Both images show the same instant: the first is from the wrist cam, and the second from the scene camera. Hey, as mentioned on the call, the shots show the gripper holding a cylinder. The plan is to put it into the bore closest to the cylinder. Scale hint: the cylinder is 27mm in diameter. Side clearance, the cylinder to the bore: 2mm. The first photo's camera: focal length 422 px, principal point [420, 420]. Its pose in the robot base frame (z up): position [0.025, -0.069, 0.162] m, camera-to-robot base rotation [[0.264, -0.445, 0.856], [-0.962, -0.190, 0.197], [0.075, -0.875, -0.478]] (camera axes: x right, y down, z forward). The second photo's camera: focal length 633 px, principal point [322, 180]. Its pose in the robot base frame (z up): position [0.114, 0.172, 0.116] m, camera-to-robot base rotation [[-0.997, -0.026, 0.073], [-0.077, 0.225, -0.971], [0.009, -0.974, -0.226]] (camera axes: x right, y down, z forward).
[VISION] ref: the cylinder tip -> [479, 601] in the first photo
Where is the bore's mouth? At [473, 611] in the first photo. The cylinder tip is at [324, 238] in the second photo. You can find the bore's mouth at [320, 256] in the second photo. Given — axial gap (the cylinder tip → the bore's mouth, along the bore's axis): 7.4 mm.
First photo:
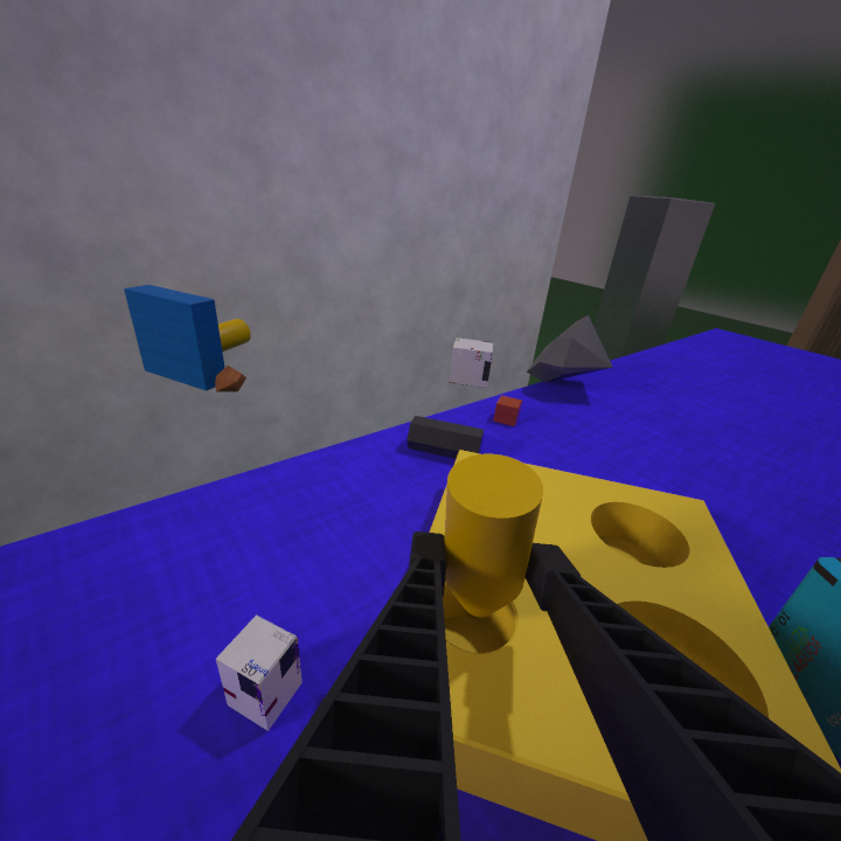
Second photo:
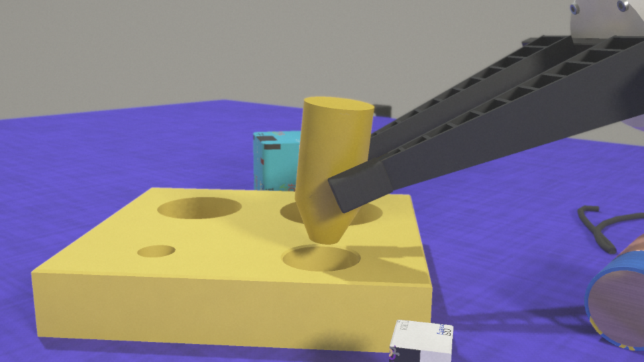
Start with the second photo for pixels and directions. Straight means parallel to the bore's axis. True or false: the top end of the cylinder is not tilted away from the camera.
True
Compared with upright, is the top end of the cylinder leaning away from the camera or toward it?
toward
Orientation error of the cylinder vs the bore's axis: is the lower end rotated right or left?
left
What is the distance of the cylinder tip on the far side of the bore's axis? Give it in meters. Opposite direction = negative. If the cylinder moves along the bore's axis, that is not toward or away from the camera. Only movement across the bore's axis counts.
0.001
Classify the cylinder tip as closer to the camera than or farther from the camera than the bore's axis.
farther
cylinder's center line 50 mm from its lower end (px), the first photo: [492, 497]
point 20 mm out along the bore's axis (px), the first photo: [481, 572]
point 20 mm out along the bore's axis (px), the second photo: [321, 209]
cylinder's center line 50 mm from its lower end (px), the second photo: [337, 117]
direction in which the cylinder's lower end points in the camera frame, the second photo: [-0.10, 0.95, 0.28]
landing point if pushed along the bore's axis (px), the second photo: [323, 255]
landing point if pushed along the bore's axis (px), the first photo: [476, 614]
